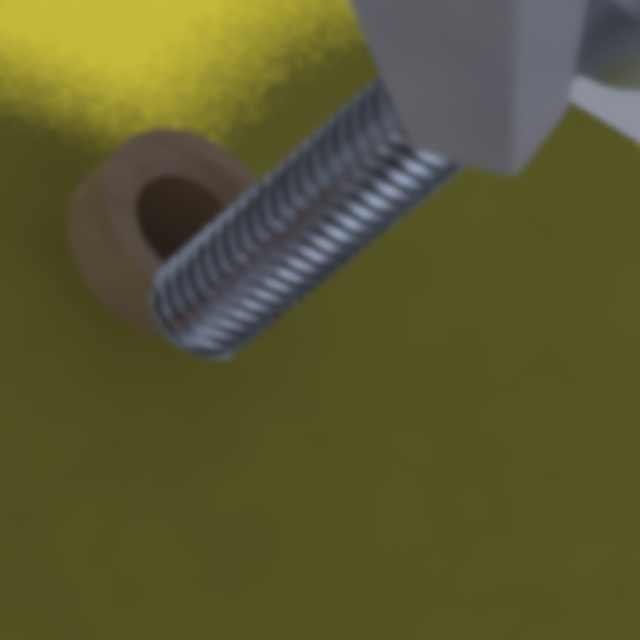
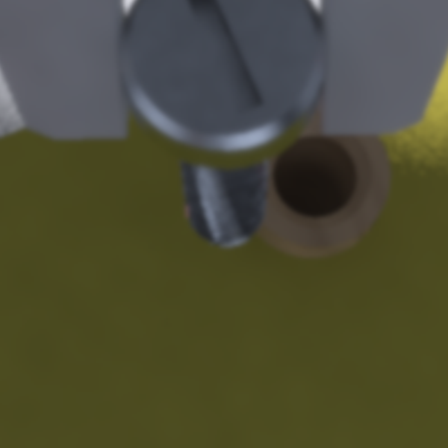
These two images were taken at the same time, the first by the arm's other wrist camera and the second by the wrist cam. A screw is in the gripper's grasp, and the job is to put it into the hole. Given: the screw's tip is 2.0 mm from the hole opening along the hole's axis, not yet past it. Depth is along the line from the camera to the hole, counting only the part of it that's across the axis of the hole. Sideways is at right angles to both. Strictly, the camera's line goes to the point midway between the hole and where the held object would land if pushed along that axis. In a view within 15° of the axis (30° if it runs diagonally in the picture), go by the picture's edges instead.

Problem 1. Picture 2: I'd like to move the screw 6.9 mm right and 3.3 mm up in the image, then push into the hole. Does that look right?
Not yet. Tilt the screw's tail end 4° right, pivoting on its tip. Then make that move, and guide it straight in.
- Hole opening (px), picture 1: [197, 217]
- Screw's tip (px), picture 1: [197, 311]
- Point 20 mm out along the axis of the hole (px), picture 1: [414, 24]
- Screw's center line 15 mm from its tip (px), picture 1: [353, 180]
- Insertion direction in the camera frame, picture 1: [-0.65, 0.47, 0.60]
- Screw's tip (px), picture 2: [226, 207]
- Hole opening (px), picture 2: [316, 173]
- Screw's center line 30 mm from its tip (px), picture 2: [223, 94]
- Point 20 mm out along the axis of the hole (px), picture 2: [350, 102]
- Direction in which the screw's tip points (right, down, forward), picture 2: [-0.04, 0.19, 0.98]
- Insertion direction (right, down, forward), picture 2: [-0.12, 0.19, 0.98]
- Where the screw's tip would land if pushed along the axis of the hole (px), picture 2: [224, 213]
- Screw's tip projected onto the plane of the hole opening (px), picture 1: [177, 329]

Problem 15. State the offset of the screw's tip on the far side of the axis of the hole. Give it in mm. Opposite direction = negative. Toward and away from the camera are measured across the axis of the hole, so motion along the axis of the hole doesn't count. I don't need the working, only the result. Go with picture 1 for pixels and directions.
-6.6

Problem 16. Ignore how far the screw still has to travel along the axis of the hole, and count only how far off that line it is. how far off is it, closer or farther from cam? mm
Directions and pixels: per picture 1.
closer, 6.6 mm
